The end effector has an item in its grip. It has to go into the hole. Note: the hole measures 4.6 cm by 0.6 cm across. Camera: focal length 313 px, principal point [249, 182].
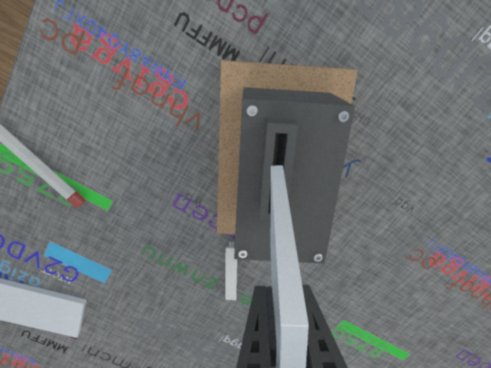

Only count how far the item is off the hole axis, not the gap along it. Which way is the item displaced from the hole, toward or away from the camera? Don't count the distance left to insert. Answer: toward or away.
away

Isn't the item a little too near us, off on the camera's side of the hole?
No

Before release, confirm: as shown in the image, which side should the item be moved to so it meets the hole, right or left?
Right

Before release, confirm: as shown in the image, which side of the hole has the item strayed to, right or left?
Left

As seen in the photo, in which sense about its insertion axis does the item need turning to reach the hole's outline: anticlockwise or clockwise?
clockwise

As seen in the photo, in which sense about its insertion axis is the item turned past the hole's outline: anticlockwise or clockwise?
anticlockwise

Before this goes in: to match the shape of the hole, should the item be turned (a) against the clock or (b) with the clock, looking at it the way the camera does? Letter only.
b

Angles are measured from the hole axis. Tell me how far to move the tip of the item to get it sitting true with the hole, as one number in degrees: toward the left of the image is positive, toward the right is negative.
3°

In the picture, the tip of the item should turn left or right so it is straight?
left

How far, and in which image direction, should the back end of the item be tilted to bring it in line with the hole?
3° to the right
